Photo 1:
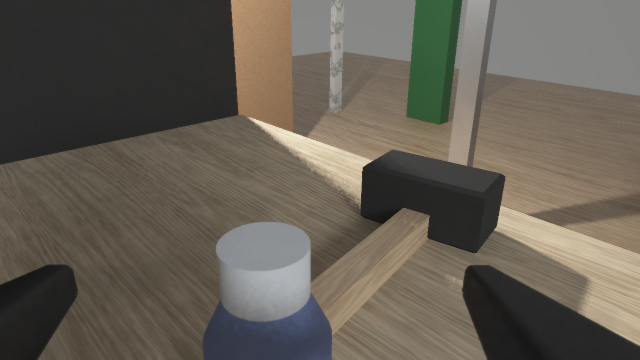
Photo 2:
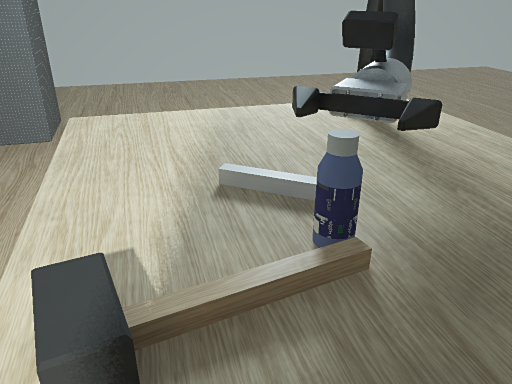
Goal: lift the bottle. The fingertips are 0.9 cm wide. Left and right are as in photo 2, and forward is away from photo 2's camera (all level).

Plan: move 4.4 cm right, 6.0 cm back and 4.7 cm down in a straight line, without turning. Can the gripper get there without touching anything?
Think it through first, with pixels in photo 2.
Path of the gripper's tip: [347, 118] to [406, 190]
Height above the table: 12.0 cm to 7.3 cm
After 4.9 cm, a finger hits the bottle at [329, 153].
Answer: No.
